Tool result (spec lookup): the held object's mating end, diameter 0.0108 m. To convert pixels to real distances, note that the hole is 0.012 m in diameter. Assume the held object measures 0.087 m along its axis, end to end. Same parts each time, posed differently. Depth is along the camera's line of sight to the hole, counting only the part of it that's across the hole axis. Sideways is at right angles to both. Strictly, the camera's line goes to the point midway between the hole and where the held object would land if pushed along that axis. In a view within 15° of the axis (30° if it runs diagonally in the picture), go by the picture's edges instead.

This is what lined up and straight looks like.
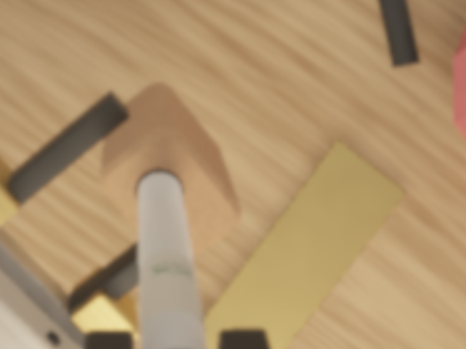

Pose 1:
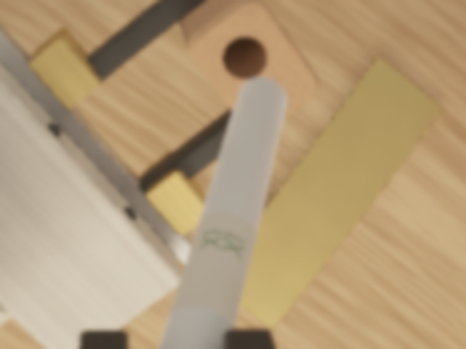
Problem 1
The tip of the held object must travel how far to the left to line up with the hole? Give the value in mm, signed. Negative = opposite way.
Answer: -0.8
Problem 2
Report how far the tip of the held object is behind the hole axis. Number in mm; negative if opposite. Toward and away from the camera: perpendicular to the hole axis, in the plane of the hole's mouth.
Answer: 1.2
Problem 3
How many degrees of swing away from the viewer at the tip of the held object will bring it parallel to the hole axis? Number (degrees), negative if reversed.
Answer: 8
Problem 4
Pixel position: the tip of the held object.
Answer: [263, 95]
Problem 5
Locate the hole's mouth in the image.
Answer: [245, 58]
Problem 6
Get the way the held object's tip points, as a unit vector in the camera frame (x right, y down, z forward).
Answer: [0.27, -0.78, 0.56]

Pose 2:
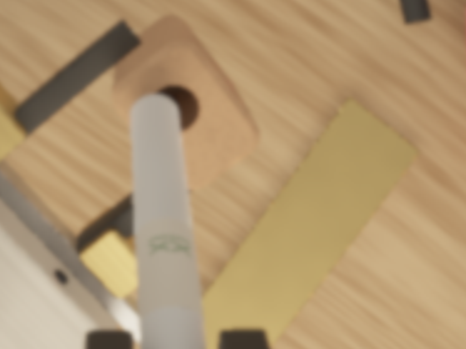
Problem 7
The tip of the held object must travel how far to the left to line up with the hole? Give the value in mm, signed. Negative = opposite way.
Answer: -4.8
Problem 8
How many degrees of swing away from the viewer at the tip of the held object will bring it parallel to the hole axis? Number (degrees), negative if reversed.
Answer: 18
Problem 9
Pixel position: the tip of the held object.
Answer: [154, 112]
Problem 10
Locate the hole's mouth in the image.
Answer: [174, 109]
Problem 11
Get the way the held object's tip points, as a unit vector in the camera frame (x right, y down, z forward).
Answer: [-0.03, -0.74, 0.67]

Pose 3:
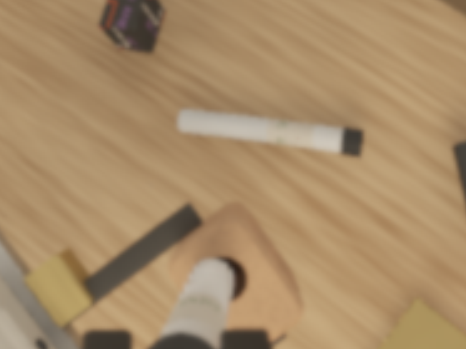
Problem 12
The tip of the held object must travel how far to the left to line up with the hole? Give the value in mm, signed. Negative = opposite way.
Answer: -3.1
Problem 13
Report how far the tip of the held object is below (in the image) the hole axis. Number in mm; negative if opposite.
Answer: 0.0
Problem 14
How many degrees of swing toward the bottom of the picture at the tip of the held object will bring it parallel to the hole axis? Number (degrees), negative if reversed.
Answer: 0
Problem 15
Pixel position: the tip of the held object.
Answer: [211, 279]
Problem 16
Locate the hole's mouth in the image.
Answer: [224, 279]
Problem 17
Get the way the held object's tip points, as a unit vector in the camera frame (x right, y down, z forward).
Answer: [0.16, -0.22, 0.96]

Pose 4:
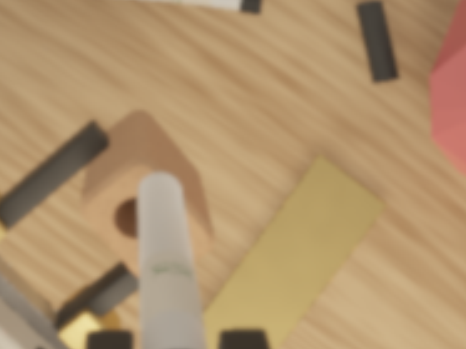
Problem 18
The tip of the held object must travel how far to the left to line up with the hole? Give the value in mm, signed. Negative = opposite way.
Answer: 6.2
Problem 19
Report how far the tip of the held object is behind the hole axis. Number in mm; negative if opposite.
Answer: -10.3
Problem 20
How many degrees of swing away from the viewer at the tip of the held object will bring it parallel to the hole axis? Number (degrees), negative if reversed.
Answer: 0
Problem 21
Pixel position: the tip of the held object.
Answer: [159, 191]
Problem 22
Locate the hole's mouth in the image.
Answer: [136, 218]
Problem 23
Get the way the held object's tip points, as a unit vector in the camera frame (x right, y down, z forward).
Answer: [-0.01, -0.51, 0.86]
